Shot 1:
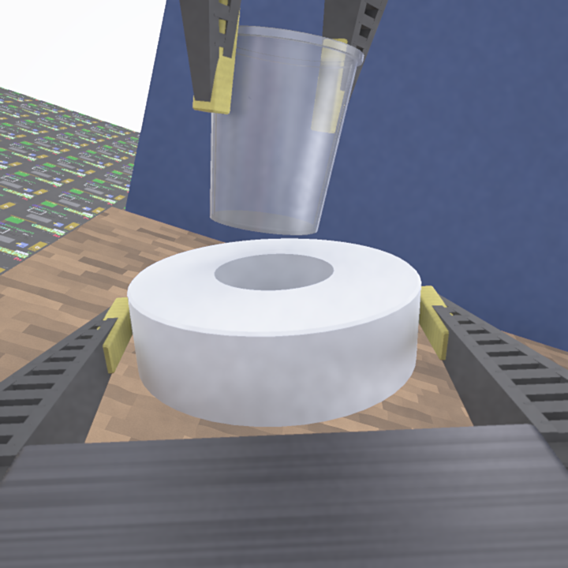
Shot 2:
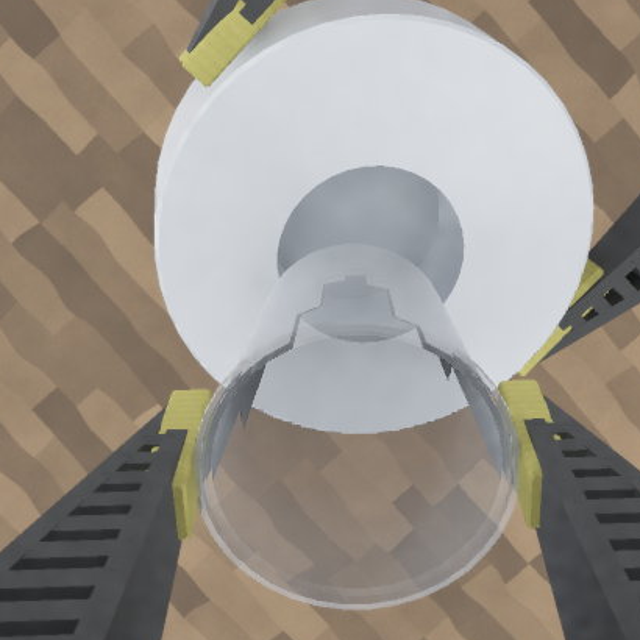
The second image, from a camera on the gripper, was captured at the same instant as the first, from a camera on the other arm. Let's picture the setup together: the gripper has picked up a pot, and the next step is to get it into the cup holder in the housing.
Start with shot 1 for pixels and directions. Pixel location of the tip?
(264, 222)
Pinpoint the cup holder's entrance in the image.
(274, 270)
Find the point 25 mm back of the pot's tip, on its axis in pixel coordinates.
(273, 147)
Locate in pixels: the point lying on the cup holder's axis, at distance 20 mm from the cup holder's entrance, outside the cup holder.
(271, 209)
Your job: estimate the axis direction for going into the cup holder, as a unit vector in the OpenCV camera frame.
[0.03, 0.94, 0.33]
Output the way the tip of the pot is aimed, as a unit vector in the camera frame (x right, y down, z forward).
[-0.14, 0.95, 0.28]
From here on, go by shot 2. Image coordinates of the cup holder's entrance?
(371, 257)
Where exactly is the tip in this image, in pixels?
(353, 332)
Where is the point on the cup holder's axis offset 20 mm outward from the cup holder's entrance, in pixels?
(390, 298)
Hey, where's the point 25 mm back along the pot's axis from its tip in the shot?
(355, 386)
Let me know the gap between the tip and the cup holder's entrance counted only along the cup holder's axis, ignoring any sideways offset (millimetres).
13.5
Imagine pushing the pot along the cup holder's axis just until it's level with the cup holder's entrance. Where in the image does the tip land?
(343, 303)
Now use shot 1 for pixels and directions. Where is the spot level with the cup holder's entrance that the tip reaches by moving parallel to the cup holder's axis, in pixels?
(265, 260)
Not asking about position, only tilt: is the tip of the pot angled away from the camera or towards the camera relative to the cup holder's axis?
towards
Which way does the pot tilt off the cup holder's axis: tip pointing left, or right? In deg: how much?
10 degrees left
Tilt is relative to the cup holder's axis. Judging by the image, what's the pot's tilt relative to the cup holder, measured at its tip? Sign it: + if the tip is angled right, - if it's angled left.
-10°
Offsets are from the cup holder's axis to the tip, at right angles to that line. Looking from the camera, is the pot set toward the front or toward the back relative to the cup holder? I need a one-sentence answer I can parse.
It is set toward the back.
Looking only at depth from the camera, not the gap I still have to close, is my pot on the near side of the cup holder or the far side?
It's on the far side.
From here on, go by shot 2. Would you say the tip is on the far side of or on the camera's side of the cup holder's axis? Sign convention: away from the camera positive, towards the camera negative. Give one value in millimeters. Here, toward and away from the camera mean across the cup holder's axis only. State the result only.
7.2
